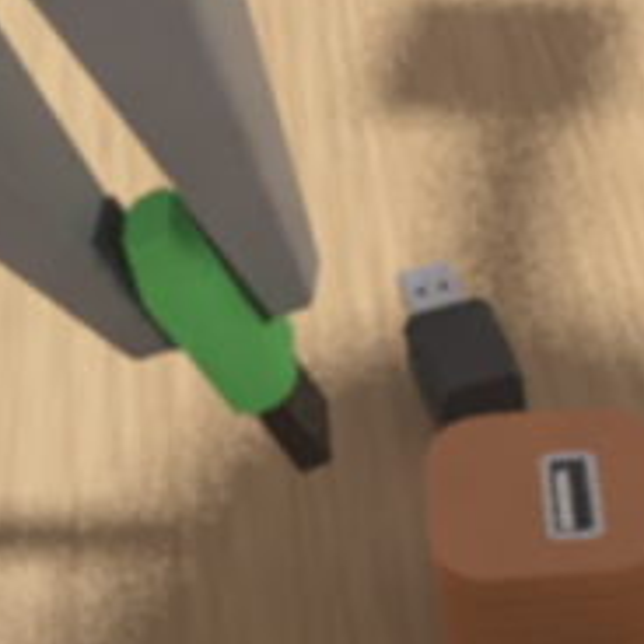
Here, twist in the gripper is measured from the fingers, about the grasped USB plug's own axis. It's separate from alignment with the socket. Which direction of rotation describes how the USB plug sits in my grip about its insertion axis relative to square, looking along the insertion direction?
Counterclockwise

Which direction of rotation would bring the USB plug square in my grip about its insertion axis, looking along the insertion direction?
Clockwise

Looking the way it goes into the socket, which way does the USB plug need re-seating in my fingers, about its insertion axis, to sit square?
Clockwise

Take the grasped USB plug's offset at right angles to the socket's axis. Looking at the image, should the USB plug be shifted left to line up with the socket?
No

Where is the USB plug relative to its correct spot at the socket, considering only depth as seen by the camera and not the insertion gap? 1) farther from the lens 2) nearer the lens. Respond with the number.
1

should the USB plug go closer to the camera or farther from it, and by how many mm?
closer to the camera, 13.9 mm

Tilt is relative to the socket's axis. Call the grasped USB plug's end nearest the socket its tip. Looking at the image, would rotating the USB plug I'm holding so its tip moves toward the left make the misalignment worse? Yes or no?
No
